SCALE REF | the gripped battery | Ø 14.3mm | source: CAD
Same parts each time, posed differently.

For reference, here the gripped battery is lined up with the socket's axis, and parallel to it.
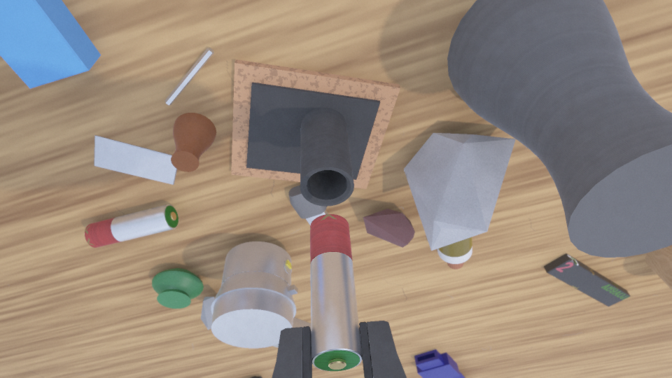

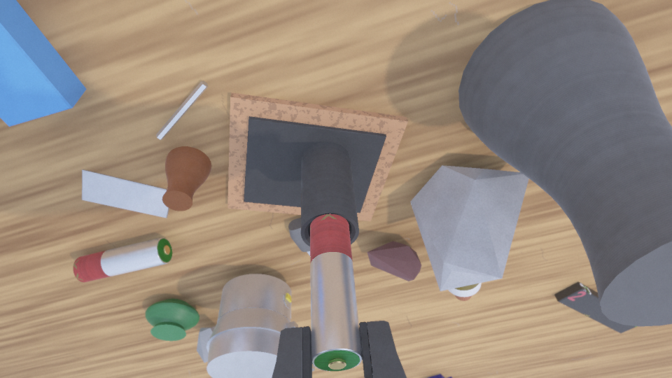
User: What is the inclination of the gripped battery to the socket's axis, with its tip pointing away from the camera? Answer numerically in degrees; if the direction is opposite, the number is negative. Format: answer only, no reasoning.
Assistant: 0

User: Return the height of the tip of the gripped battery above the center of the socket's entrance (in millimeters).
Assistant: 0

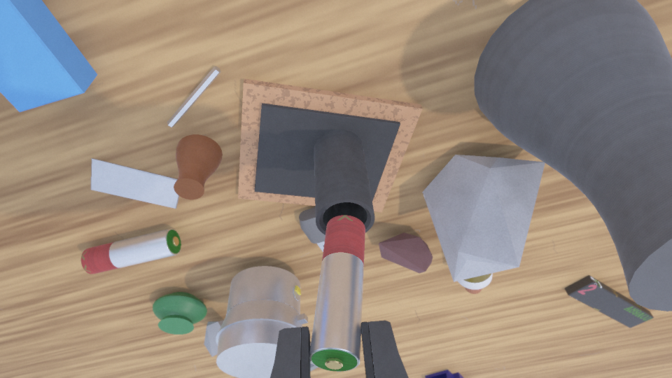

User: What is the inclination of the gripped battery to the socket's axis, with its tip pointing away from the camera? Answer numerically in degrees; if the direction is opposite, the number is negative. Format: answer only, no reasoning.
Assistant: +2

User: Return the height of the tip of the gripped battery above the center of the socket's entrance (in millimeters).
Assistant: 2

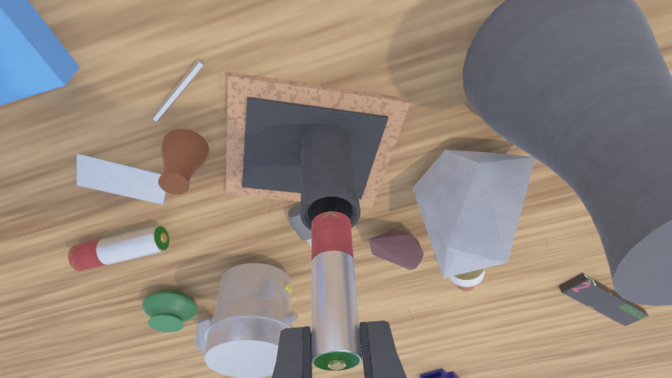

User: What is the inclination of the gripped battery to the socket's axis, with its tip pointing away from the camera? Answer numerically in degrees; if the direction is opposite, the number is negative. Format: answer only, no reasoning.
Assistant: -2

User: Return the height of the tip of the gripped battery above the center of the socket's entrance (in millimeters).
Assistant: 2

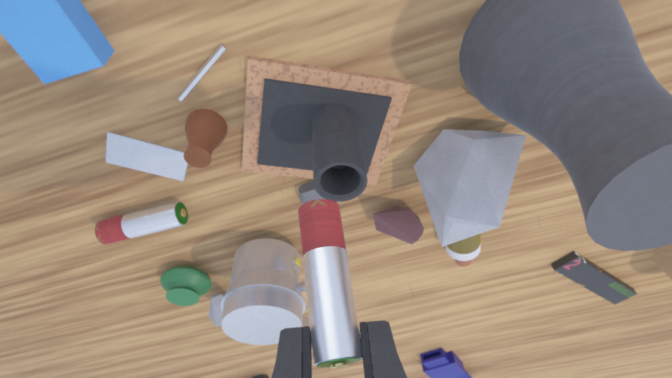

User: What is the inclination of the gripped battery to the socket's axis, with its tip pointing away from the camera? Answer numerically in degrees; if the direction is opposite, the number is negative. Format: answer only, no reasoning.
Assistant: -17

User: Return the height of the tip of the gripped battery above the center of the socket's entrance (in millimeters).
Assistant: 24

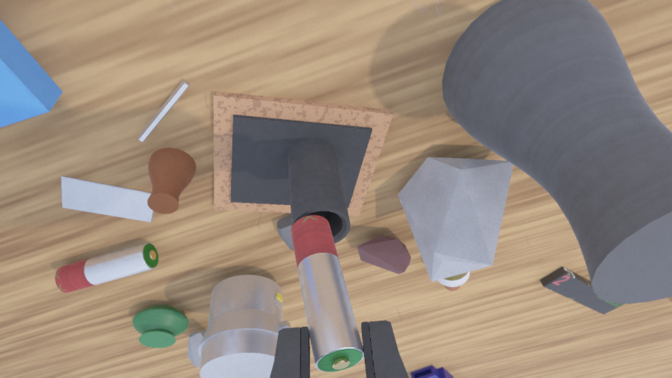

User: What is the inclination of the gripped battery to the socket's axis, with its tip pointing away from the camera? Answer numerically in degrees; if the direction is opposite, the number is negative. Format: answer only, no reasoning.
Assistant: 0

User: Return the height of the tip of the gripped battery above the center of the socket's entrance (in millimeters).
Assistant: 1

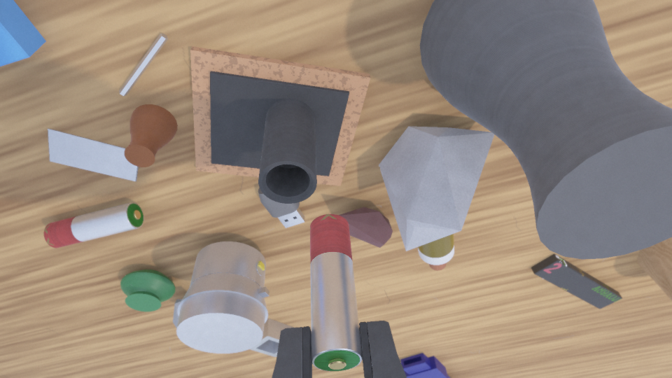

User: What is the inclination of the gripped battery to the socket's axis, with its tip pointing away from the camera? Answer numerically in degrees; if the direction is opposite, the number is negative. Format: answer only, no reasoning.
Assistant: 0

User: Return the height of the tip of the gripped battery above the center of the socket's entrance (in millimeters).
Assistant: 14

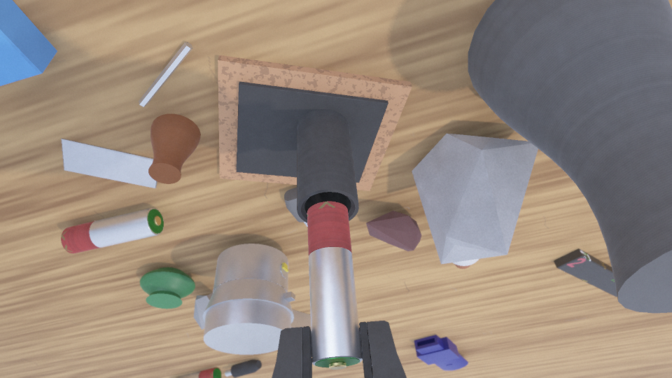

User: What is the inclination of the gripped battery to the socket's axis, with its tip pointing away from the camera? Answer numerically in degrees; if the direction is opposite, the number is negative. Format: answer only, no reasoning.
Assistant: -7

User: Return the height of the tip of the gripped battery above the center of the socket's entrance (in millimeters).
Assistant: 1
